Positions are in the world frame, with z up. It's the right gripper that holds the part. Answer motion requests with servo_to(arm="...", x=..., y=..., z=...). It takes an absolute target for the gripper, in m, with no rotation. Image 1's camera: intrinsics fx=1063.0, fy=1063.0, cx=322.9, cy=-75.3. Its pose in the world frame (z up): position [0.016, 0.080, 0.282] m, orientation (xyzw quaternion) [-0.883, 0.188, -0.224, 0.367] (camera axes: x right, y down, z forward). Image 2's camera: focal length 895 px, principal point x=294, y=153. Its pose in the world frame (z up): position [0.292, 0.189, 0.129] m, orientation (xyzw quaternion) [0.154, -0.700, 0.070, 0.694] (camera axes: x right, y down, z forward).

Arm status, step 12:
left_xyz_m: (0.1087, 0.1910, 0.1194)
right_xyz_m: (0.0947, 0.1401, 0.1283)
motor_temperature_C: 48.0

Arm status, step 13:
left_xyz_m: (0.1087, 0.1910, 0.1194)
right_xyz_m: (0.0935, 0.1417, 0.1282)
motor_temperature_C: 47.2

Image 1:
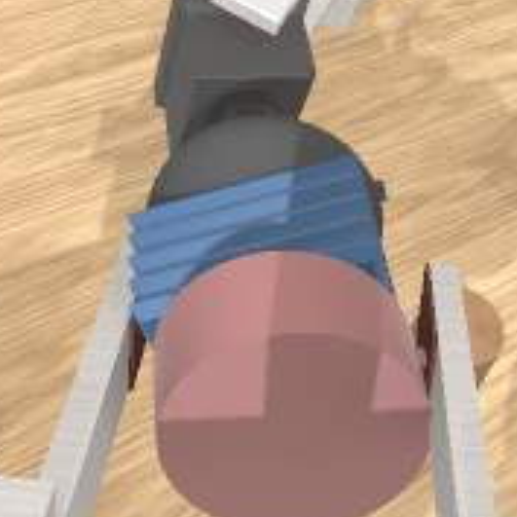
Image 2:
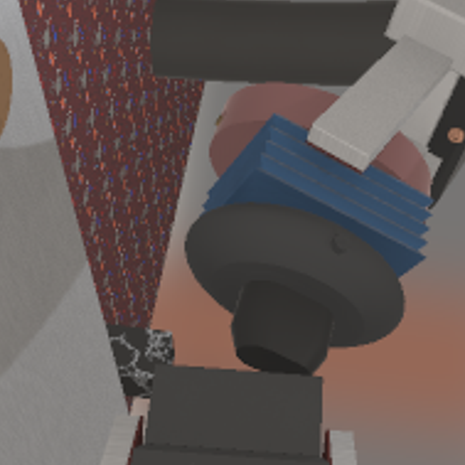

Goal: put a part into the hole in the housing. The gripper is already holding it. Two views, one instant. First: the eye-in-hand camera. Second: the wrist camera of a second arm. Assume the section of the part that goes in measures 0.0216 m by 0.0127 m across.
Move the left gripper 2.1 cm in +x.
servo_to(arm="left", x=0.1297, y=0.1910, z=0.1194)
